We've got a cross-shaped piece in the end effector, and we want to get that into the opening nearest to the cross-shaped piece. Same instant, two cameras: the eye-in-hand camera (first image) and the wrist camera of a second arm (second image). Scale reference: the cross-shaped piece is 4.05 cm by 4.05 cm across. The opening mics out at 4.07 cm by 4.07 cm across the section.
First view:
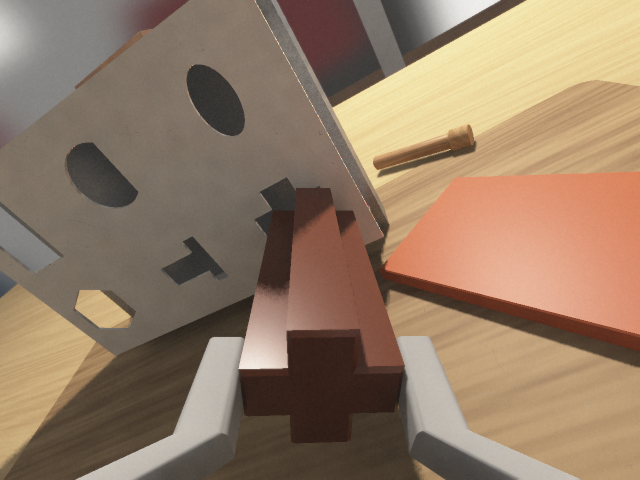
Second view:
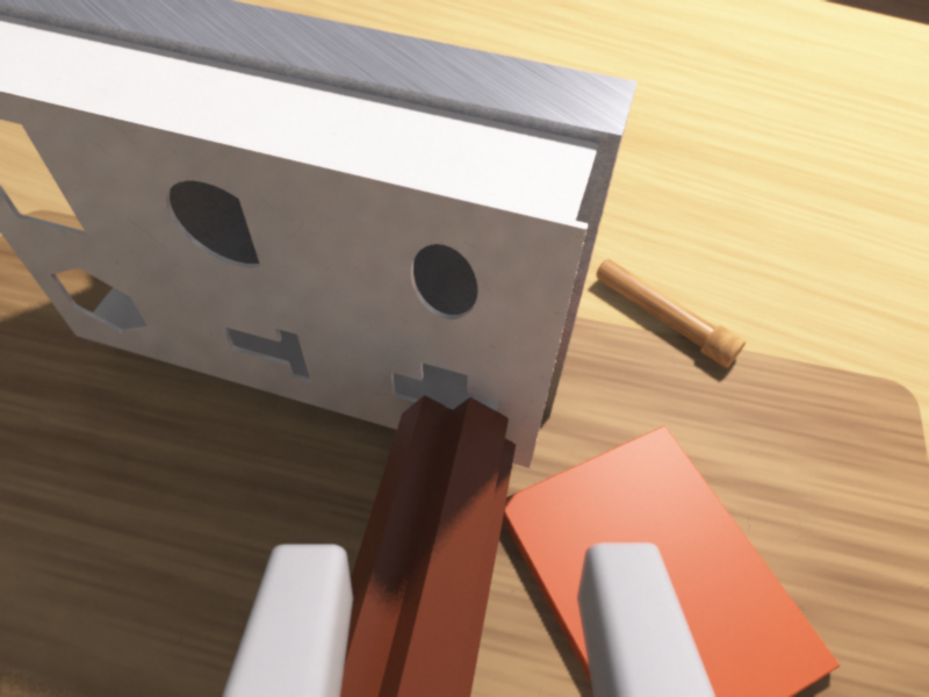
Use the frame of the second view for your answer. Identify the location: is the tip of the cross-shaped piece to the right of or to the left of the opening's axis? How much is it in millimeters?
9.0 mm right

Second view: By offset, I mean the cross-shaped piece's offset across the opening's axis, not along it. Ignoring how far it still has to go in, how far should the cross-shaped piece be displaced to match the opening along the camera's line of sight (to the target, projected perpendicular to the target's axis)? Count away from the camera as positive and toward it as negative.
-5.6 mm

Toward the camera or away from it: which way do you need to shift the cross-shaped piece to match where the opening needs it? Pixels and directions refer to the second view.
Toward

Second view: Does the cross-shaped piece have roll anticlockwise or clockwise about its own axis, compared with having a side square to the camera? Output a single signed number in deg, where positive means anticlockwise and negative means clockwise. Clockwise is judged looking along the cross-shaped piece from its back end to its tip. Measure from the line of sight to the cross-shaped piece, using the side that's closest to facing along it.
-25

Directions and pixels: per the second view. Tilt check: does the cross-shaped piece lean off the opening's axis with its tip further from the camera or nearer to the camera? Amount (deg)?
5 deg further

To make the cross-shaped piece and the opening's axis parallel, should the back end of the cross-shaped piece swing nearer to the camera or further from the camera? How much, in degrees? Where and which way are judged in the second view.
5 deg further

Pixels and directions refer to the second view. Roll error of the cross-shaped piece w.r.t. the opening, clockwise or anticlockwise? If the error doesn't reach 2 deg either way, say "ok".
Clockwise

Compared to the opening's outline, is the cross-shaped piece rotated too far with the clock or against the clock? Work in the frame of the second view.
with
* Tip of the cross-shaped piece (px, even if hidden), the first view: (313, 224)
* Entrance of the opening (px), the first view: (293, 215)
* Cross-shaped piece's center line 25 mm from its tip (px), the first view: (314, 247)
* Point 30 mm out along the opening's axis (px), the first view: (288, 247)
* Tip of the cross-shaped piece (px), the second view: (459, 426)
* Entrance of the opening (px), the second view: (443, 399)
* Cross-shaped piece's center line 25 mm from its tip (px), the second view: (445, 485)
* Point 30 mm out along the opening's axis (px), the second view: (416, 470)
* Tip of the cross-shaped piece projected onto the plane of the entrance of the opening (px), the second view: (464, 414)
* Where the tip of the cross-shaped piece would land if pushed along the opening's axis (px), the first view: (313, 219)

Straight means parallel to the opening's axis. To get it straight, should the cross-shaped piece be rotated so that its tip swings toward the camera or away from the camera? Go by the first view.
Toward the camera
